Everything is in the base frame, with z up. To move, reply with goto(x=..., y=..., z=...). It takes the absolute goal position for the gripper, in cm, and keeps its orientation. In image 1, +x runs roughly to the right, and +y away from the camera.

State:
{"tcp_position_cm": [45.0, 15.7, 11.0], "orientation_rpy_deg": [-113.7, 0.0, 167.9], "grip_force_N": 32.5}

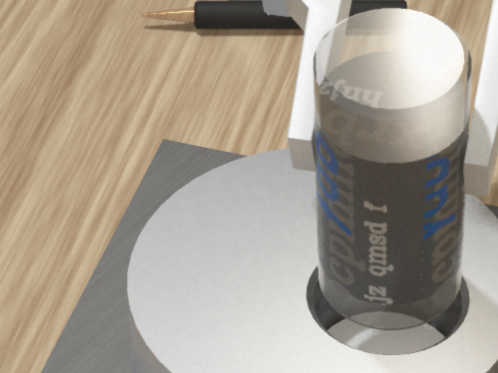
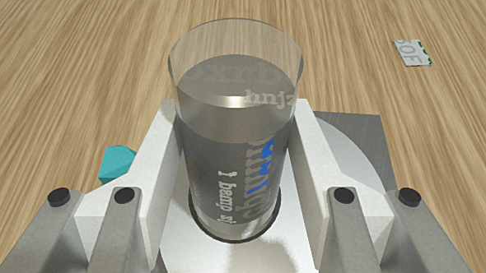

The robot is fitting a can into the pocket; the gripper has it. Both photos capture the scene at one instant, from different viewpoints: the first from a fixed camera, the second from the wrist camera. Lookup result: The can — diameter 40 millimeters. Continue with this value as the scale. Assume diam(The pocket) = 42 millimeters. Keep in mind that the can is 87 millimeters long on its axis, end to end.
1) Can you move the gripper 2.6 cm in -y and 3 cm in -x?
goto(x=42.0, y=13.1, z=11.0)
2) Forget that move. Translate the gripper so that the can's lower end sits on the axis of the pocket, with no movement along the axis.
goto(x=45.0, y=15.5, z=11.0)
